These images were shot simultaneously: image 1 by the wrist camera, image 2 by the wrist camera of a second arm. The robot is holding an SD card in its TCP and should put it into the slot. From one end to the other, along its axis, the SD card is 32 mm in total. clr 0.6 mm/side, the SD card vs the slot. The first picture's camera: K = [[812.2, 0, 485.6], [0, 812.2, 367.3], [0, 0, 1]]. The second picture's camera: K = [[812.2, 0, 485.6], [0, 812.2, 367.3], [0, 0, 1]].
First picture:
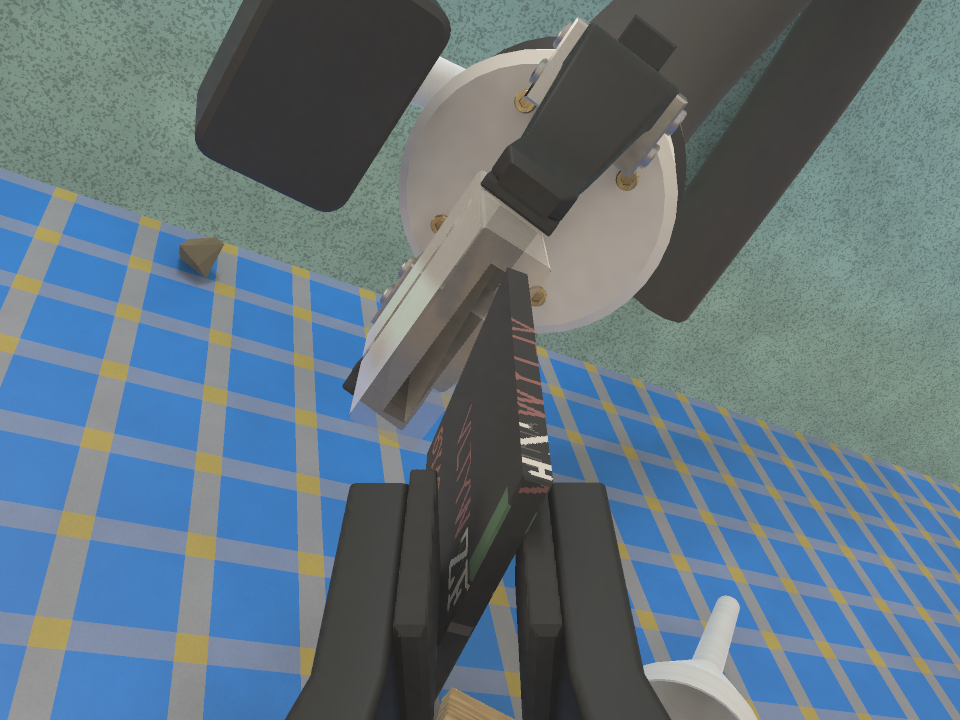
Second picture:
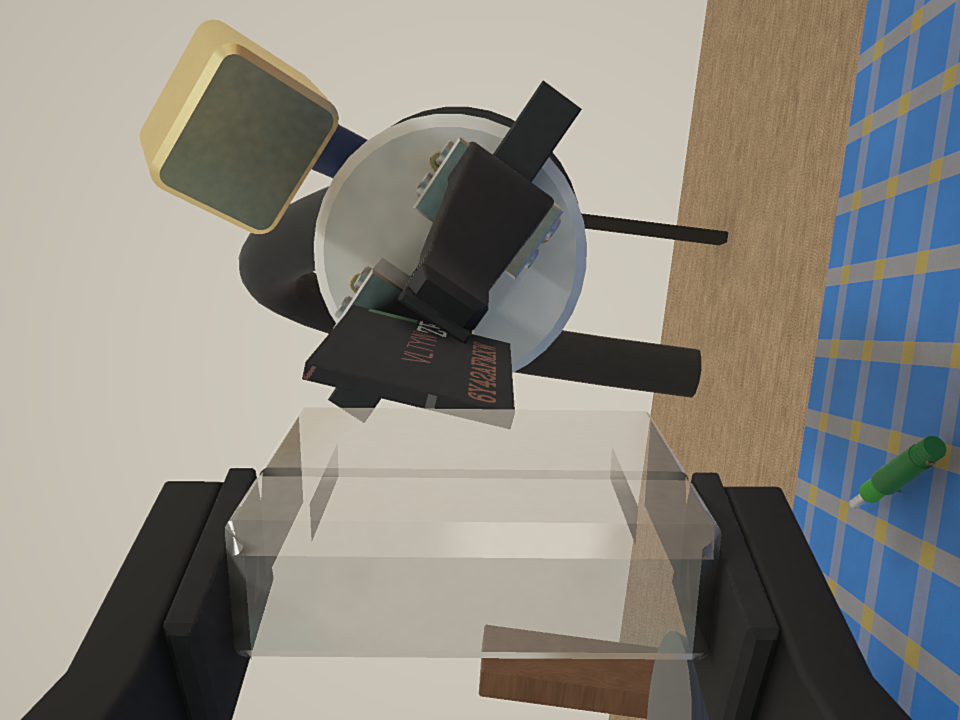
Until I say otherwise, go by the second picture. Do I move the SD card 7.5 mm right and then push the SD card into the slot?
No. Twist the SD card 13 degrees clockwise, as seen from its back end. Then make that move, and push it straight in.
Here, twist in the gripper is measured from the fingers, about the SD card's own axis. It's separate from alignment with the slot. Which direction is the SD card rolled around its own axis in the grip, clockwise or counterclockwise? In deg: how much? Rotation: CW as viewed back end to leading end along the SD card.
21 degrees clockwise
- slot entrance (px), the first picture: [445, 347]
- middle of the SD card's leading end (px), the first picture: [474, 368]
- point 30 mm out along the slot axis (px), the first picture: [437, 502]
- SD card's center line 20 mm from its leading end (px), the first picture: [473, 494]
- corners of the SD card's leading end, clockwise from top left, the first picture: [507, 266], [527, 273], [445, 457], [427, 452]
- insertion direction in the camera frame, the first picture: [-0.02, -0.51, 0.86]
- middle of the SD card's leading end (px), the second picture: [408, 396]
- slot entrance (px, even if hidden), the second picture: [474, 461]
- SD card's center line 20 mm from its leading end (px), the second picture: [423, 350]
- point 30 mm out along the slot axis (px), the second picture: [475, 370]
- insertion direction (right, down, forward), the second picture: [0.01, 0.28, -0.96]
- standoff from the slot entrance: 16.5 mm
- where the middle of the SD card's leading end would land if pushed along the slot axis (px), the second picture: [393, 452]
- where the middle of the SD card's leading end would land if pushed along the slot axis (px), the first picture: [472, 299]
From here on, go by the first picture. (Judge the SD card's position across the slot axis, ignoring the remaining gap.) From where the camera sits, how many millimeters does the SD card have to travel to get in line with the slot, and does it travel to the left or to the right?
3.3 mm, to the left
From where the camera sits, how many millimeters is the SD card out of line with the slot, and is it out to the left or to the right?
3.3 mm, to the right
